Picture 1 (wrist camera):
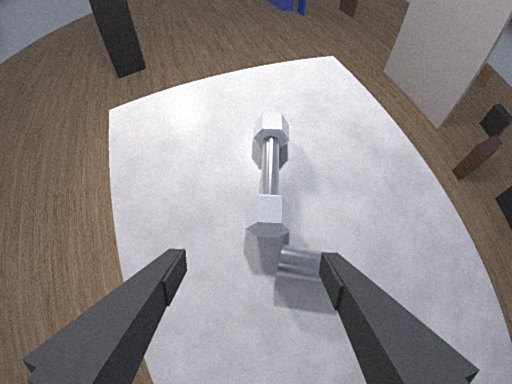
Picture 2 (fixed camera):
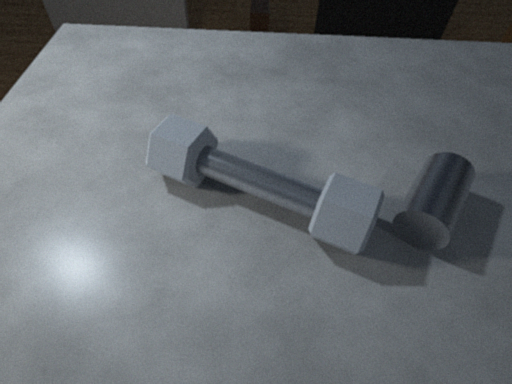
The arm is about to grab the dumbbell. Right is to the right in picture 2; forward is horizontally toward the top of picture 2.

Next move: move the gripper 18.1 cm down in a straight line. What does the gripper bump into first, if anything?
The table
